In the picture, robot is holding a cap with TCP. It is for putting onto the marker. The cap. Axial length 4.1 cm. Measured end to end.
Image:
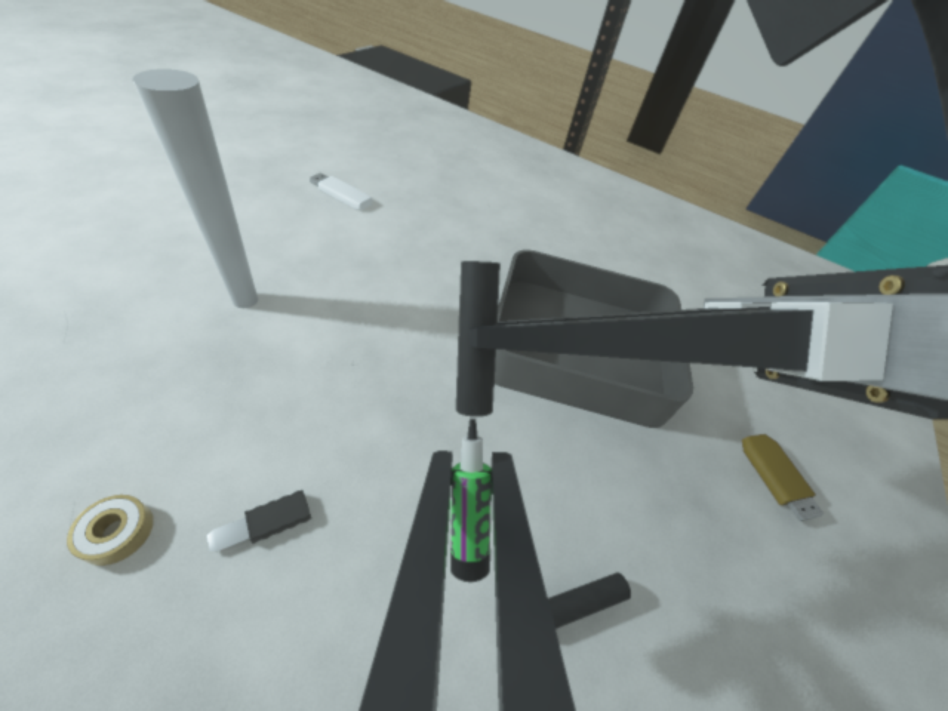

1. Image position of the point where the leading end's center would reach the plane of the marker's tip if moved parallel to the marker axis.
(474, 421)

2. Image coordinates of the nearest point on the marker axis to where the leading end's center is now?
(472, 409)

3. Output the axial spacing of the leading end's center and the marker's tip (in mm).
2.8 mm

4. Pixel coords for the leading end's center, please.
(474, 411)

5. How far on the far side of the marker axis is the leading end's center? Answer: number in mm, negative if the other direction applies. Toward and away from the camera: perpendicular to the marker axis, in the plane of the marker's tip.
-2.1

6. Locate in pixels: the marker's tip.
(472, 419)

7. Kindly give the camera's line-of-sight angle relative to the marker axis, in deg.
74°

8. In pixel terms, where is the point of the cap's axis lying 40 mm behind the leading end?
(480, 264)

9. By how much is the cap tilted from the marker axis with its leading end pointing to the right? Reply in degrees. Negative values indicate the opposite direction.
-1

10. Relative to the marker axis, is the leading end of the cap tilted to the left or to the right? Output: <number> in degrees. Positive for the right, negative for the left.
-1

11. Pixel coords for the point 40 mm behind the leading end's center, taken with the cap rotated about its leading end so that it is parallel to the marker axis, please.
(476, 264)
